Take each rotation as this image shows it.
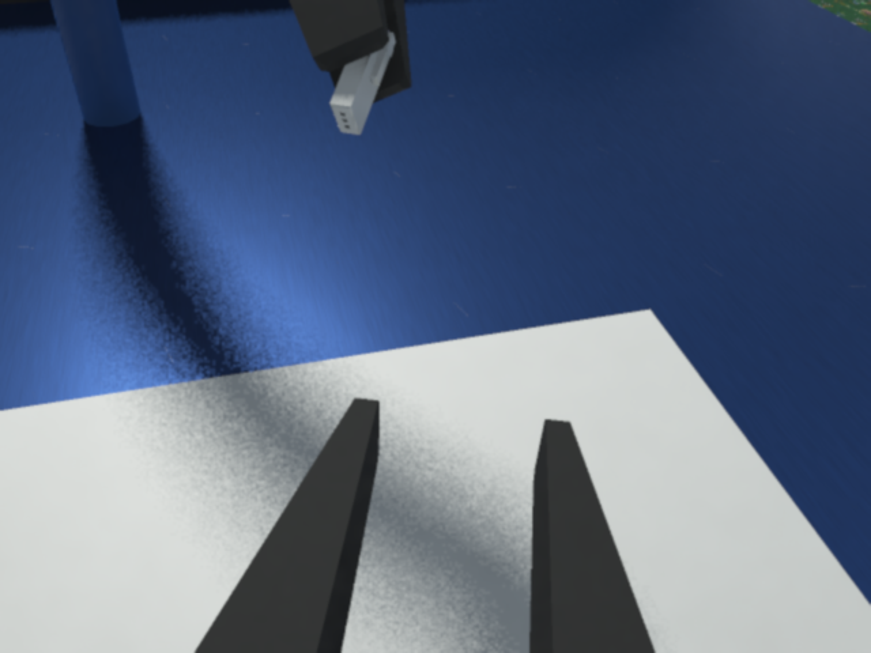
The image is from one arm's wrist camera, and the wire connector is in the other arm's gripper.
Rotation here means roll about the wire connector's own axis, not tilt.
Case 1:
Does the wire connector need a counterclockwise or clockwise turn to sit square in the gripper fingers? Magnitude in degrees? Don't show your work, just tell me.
11° counterclockwise

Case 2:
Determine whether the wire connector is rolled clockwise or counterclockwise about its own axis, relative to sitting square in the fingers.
Clockwise
